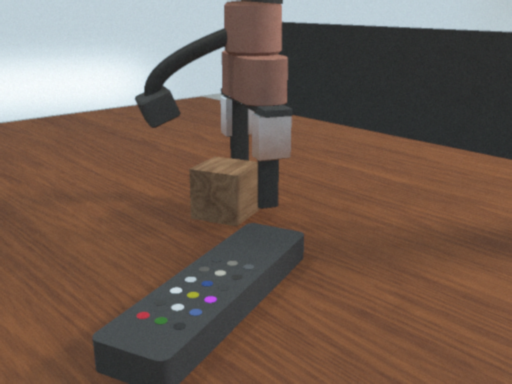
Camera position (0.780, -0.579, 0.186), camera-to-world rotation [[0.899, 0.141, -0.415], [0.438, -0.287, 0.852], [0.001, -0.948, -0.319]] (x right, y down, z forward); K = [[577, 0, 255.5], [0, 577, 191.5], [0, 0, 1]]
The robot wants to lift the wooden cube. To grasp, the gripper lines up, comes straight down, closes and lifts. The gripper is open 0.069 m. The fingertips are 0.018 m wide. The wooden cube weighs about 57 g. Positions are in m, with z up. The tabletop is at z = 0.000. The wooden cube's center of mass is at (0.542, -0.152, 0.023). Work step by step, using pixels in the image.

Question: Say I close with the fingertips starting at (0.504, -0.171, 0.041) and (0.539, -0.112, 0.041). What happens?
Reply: Open fingertips: (176, 171) and (243, 159)
Their height above the table: 0.041 m
Way in: clear.
The fingers overlap it by 0.005 m from their tips.
They meet a corner or a slope.
That's too steep for friction to hold.
Answer: It slips out as the fingers close.
